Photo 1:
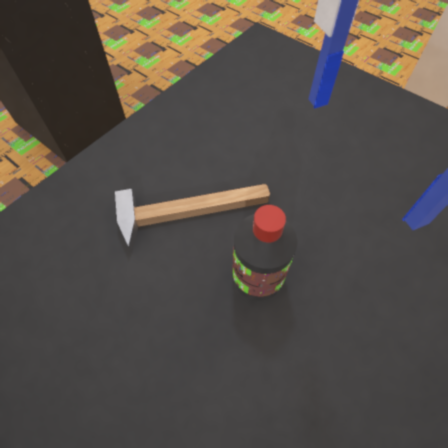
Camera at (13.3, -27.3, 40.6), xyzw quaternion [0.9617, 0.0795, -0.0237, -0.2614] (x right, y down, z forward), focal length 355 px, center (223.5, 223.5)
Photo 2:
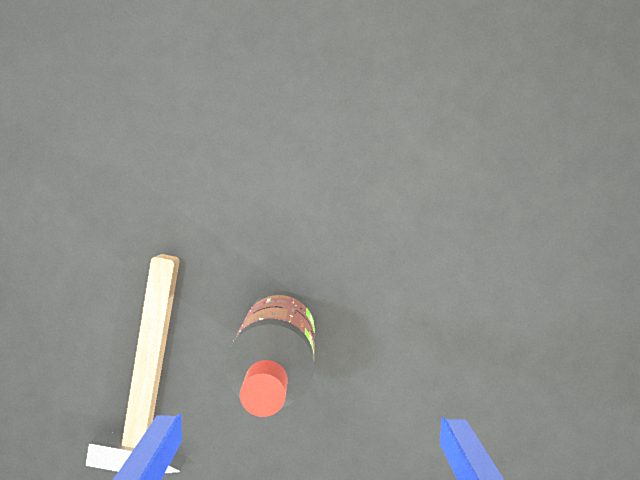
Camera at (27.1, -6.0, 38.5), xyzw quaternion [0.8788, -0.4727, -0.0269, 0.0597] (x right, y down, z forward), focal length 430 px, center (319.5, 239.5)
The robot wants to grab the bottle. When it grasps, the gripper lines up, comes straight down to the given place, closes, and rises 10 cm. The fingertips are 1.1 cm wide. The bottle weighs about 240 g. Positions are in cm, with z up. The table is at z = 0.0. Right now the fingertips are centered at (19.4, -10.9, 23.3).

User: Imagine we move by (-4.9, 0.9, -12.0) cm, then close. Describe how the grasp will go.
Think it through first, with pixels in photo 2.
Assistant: Open fingertips: (187, 376) and (335, 378)
Their height above the table: 11.3 cm
Way in: clear.
The fingers overlap it by 2.2 cm from their tips.
Width at the pads: 2.8 cm
Once gripped, the pads press on it head-on.
Weight: about 240 g
Center of mass: (274, 346), 0.1 cm horizontally from the middle of where it's gripped
The pads can hold that.
Answer: It's held firmly, and lifts cleanly.

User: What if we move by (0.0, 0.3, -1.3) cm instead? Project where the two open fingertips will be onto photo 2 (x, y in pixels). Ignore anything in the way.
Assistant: (184, 404) and (424, 407)

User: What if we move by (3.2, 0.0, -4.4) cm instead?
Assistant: (246, 321) and (453, 324)
